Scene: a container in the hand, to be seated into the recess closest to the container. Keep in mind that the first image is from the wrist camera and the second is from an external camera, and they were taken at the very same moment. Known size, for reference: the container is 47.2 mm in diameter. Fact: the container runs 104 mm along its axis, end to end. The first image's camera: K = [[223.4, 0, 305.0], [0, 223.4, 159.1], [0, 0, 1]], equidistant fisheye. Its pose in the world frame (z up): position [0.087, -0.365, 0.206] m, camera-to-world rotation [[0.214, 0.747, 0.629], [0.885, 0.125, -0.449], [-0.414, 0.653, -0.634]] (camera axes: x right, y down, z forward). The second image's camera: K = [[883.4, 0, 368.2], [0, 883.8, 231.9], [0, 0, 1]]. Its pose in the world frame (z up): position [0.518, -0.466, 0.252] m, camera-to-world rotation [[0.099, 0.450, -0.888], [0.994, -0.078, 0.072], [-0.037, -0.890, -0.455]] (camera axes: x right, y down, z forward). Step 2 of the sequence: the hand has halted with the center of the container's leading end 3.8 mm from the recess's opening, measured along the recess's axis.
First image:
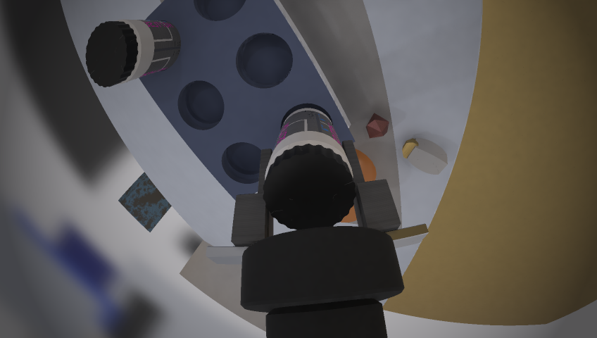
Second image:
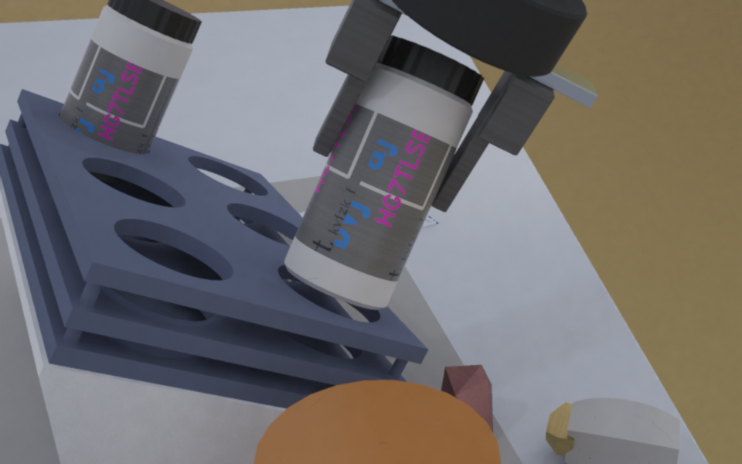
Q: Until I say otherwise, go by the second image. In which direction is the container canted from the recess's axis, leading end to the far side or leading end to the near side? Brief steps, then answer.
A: If it were straight, the container would be seen about 74° from end-on
It's seen about 80° from end-on
Its rear end leans 80 - 74 = 6° to the far side, so its leading end points to the near side
Answer: near side
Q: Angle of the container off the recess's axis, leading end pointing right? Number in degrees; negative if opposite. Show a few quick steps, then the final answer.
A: Leading end at x=334, y=287
50 mm back along its center line: x=381, y=178
If it were straight, that would be at x=386, y=181
The difference has a component of 5.8 px left
At about 2.42 px/mm, that's 5.8 / 2.42 = 2.4 mm
Its rear end leans asin(2.4 / 50) = 3° that way, so its leading end points right
Answer: 3
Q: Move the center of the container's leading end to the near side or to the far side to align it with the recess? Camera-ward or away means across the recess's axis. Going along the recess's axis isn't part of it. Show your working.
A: The second image: leading end at x=334, y=287, recess at x=329, y=292
The first image: leading end at x=307, y=133, recess at x=307, y=128
Let g be the gap along the axis, d the offset away from the second image's camera, and s the offset to the right in the second image
s ≈ 0.6 mm
In the second image it looks 2.9 mm out along the axis: 0.96 g + 0.28 d = 2.9
In the first image it looks 4.1 mm out along the axis: 0.37 g - 0.91 d + 0.17 s = 4.1
Solving: g = 3.8 mm, d = -2.8 mm
Answer: far side
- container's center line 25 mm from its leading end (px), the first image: x=307, y=142
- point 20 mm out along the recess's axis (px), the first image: x=308, y=137
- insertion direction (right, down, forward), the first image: [-0.04, -0.49, 0.87]
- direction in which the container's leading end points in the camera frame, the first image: [0.00, -0.40, 0.92]
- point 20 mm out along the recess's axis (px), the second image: x=349, y=251
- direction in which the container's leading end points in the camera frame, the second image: [-0.40, 0.91, 0.10]
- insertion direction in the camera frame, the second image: [-0.44, 0.88, 0.20]
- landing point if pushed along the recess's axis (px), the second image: x=330, y=294
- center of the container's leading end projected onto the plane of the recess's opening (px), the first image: x=307, y=131
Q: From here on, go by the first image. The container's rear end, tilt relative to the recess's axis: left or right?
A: left
